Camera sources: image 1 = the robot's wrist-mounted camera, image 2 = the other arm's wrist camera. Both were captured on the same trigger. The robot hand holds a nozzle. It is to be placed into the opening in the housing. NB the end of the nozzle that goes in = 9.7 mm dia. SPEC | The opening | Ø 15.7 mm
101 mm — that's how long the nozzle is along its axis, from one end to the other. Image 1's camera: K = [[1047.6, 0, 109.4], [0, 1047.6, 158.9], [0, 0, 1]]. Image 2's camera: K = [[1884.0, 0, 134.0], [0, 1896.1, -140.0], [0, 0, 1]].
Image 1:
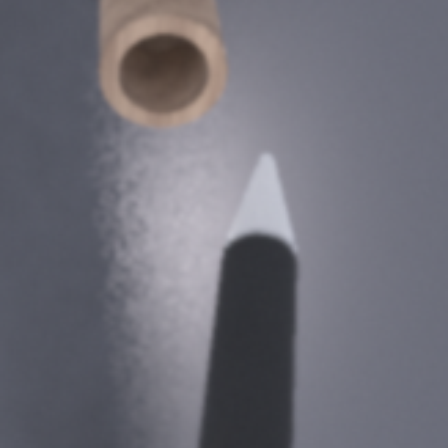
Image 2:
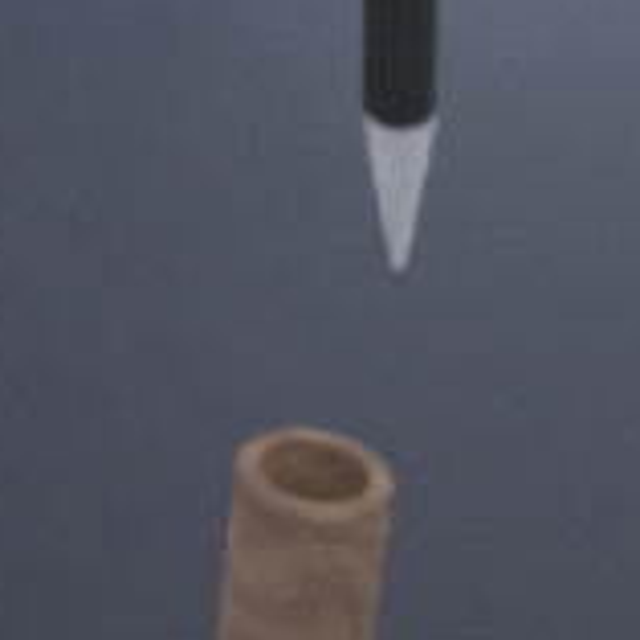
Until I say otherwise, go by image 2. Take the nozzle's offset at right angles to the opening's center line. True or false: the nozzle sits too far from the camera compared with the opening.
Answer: True

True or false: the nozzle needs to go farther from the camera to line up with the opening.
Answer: False

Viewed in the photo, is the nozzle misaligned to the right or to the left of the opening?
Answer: Right

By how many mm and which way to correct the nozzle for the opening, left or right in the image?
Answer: 7.9 mm left

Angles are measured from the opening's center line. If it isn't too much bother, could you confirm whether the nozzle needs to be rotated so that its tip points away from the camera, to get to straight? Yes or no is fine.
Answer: No

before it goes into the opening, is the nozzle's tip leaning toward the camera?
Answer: no

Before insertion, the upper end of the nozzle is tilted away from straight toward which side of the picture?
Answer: Left

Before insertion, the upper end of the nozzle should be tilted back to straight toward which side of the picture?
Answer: Right
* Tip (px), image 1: (266, 159)
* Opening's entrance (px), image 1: (163, 74)
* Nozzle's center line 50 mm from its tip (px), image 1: (248, 410)
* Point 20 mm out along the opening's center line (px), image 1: (169, 138)
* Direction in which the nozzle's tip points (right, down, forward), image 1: [0.16, -0.54, 0.82]
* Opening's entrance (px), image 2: (314, 470)
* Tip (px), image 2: (398, 264)
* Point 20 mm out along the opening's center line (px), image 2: (330, 339)
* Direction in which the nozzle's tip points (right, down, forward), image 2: [0.04, 0.94, 0.35]
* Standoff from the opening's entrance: 26.9 mm
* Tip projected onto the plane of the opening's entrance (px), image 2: (376, 436)
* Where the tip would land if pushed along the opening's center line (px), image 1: (246, 71)
